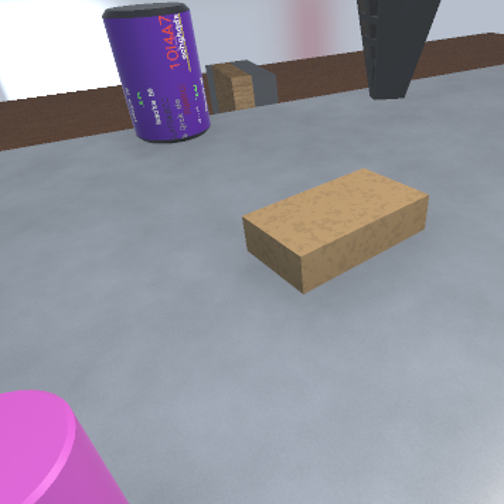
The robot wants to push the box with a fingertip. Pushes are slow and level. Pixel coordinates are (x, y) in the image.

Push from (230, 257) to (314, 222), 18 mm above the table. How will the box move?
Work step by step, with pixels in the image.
In the image, it goes mostly right.
The center of mass is at (337, 222). Projected to the push's height, it's at (337, 213).
The push's line passes through the center of mass.
Pushing right, through the center of mass, slides it with almost no turn.
Answer: It slides along with almost no turn.
